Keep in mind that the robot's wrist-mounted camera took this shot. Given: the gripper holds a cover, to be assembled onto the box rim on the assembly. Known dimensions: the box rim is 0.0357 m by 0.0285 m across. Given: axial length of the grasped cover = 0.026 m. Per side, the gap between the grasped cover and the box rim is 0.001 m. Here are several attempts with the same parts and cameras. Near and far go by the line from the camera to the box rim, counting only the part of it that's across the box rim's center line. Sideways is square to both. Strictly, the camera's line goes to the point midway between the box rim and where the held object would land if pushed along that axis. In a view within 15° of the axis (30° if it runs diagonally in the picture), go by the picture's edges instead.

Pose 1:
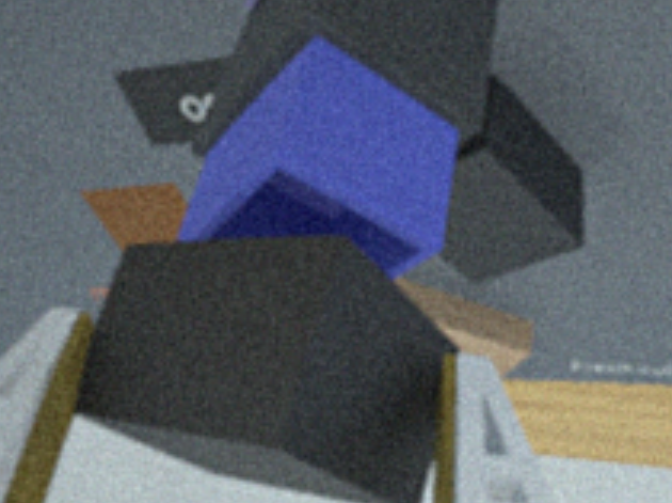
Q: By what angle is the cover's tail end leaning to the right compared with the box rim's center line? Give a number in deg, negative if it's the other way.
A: -6

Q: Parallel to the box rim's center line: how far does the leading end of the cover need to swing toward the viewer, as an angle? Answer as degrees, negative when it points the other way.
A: -12

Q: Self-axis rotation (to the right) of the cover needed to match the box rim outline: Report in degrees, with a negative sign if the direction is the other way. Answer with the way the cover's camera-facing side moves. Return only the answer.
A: -25

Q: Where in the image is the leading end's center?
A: [292, 293]

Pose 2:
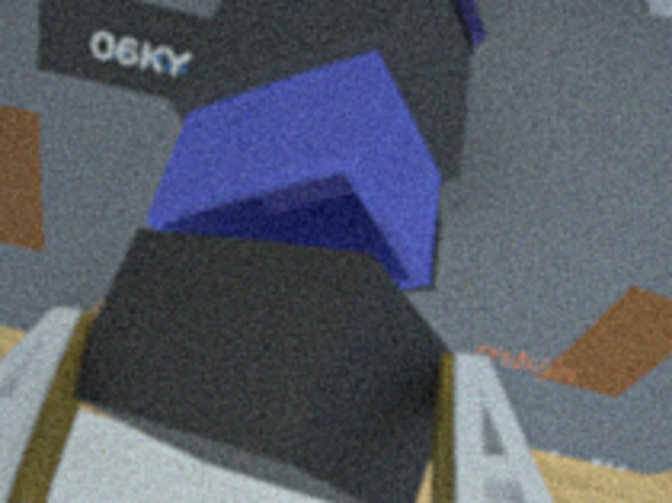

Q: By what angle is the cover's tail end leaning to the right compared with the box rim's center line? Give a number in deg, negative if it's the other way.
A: -11

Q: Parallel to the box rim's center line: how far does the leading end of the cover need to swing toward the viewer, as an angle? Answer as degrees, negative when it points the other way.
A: -18

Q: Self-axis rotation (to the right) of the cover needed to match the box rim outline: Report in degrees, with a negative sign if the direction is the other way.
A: -3

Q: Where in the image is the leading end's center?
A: [302, 295]

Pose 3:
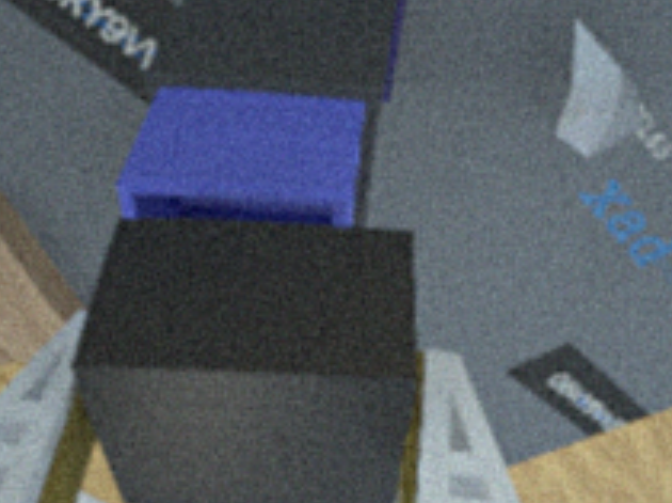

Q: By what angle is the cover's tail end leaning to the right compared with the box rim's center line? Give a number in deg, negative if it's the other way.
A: 2

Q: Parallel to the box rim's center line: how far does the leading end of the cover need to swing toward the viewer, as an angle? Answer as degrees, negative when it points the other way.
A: 5

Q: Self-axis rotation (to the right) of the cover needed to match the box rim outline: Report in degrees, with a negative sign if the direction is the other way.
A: 0

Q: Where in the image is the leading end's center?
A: [265, 305]

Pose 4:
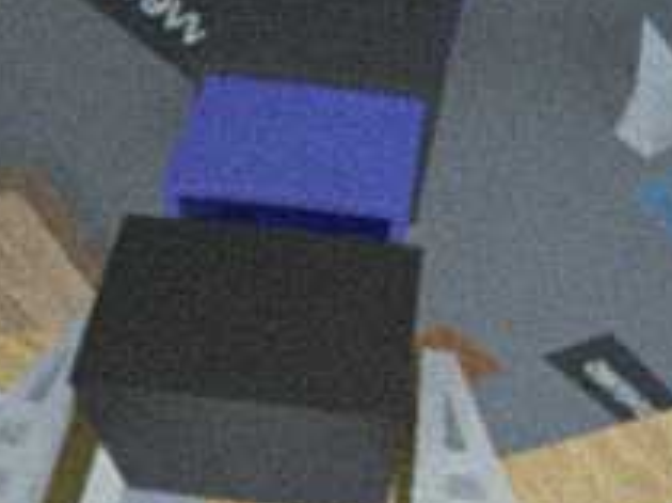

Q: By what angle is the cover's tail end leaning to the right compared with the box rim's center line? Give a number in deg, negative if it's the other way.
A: 0

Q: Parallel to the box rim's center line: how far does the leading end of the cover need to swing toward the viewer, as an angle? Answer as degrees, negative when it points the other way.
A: 0

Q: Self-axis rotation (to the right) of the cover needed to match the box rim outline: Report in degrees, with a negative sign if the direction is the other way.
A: 0

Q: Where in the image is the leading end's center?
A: [274, 299]

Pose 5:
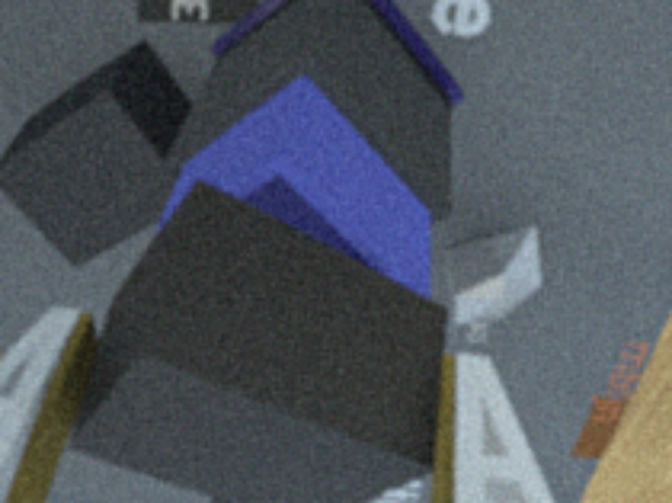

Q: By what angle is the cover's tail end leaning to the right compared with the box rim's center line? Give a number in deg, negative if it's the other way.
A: -1

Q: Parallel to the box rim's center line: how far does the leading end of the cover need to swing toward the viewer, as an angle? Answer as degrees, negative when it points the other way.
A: -11

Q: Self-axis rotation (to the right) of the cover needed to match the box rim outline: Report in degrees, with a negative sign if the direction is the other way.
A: 15

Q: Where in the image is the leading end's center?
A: [271, 299]

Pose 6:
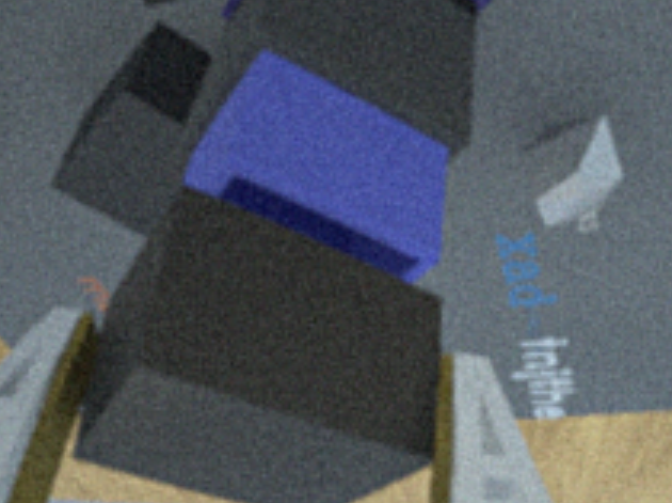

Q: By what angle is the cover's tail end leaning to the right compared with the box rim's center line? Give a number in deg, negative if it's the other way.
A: 1

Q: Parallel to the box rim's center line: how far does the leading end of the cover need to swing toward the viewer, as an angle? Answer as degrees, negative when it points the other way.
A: -1

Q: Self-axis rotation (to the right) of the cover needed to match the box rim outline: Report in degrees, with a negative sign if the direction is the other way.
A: -2

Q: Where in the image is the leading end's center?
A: [265, 297]

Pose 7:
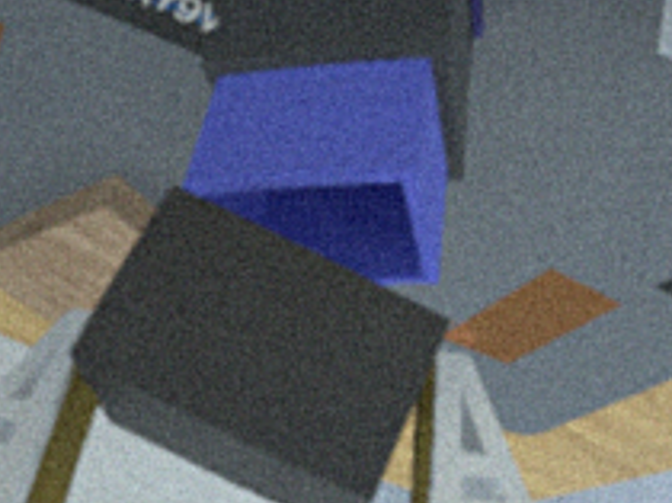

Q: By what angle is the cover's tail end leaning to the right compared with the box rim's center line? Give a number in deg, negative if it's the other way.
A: -18

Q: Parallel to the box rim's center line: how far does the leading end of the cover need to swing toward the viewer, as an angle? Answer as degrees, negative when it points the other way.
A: -7

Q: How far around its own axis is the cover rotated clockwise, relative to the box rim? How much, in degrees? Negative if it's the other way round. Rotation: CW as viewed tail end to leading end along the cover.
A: 23

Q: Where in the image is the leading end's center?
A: [299, 299]
